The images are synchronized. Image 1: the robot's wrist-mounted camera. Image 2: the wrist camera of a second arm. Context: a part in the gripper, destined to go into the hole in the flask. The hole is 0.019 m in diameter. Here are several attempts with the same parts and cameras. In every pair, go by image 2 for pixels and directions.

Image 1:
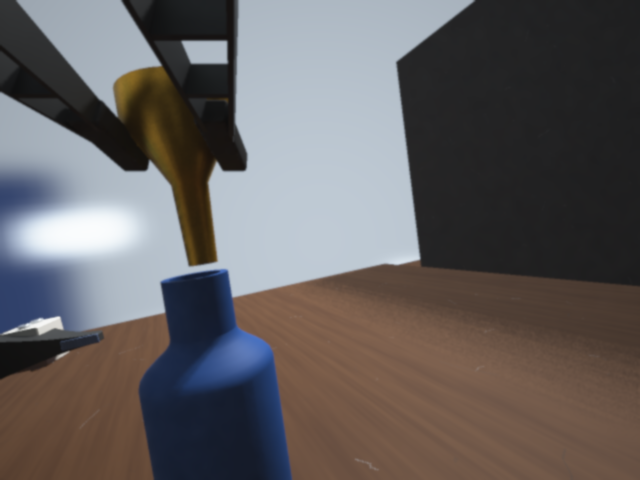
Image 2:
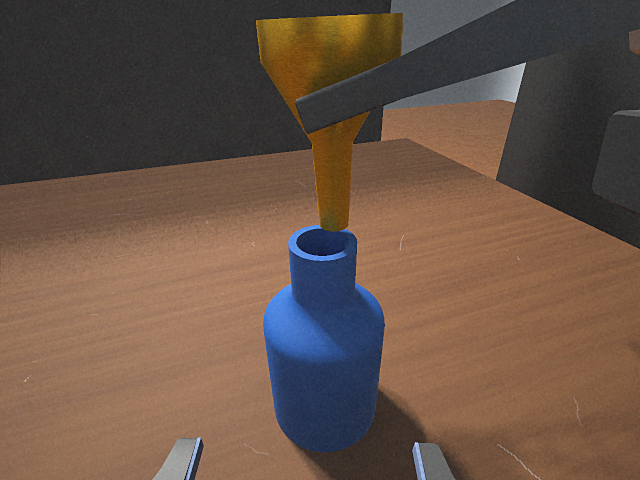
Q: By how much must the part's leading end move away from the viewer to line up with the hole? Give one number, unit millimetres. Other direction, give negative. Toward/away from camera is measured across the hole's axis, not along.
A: -4.8
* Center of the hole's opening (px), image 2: (322, 241)
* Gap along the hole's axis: 4.3 mm

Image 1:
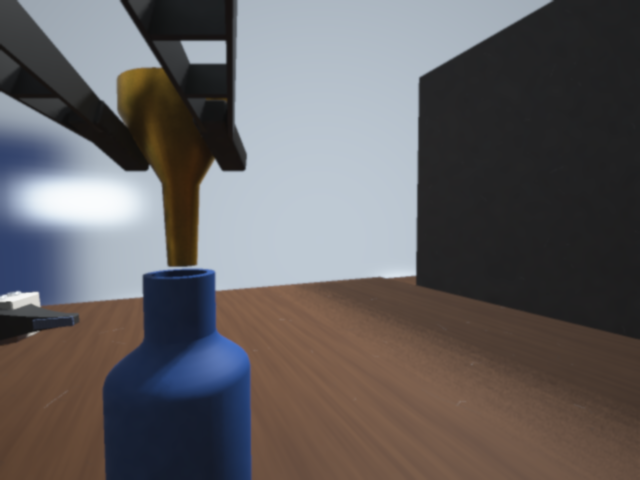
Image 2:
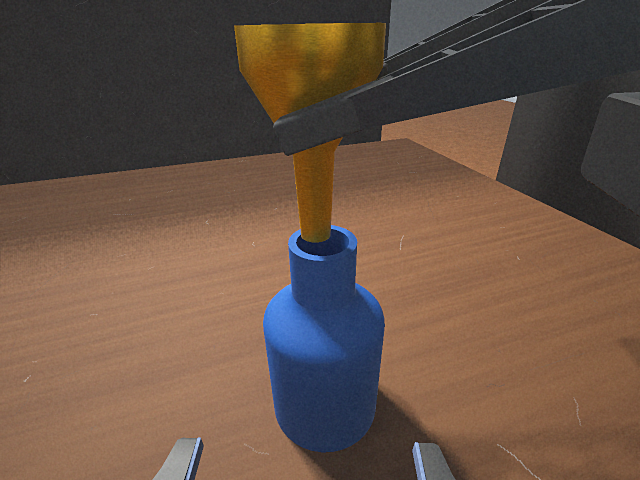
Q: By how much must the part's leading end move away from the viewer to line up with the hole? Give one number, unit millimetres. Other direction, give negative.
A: -0.3
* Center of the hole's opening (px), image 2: (322, 241)
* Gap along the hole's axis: 2.6 mm
